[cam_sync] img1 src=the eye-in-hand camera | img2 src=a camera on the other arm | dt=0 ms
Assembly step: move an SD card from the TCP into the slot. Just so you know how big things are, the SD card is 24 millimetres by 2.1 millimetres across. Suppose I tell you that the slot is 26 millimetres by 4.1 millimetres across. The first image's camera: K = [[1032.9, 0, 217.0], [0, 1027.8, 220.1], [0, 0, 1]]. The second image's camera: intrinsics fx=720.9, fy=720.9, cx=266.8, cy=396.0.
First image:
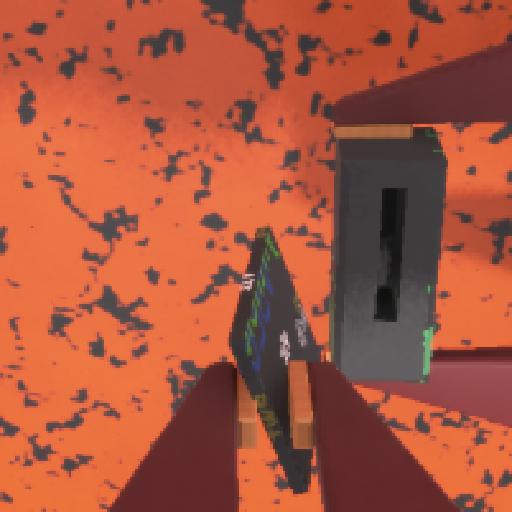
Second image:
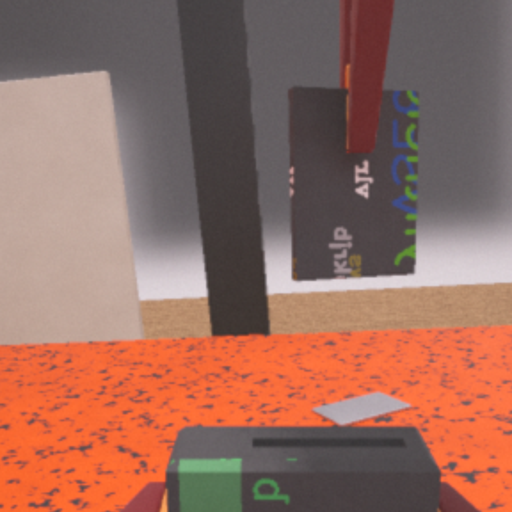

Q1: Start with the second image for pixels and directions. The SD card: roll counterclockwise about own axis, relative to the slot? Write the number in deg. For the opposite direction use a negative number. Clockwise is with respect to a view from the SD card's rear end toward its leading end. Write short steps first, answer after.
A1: Across its leading end, its midline runs from [294, 281] to [412, 274]
Matched to the slot, that would run from [289, 279] to [421, 275]
So it's rolled about 21° counterclockwise
Answer: +21
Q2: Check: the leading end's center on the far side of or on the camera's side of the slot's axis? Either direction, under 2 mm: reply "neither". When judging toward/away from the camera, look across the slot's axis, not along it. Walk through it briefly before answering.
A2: The second image: leading end at [355, 277], slot at [328, 442]
The first image: leading end at [290, 293], slot at [390, 256]
Let g be the gap along the axis, d the offset away from the second image's camera, and s the offset to the right in the second image
s ≈ 3.7 mm
In the second image it looks 30.1 mm out along the axis: 0.93 g + 0.38 d - 0.01 s = 30.1
In the first image it looks -15.7 mm across the axis (right is positive): -0.94 d + 0.35 s = -15.7
Solving: g = 25.0 mm, d = 18.1 mm
Answer: Far side
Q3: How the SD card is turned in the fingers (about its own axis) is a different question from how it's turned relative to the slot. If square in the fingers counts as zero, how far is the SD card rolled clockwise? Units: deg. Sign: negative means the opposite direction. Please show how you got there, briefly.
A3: Across its leading end, its midline runs from [294, 281] to [412, 274]
Square in the fingers, that would run from [289, 279] to [421, 275]
So it's rolled about 21° counterclockwise
Answer: -21
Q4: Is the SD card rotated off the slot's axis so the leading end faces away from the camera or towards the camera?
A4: Towards
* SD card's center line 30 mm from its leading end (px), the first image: [271, 411]
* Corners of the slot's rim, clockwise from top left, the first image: [382, 187], [407, 187], [397, 321], [374, 321]
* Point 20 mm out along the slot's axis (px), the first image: [402, 312]
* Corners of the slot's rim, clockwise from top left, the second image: [252, 437], [402, 437], [406, 446], [251, 446]
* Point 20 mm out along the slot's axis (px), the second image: [331, 327]
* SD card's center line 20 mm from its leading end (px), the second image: [355, 162]
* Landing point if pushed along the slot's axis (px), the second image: [350, 407]
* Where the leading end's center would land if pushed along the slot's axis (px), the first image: [289, 225]
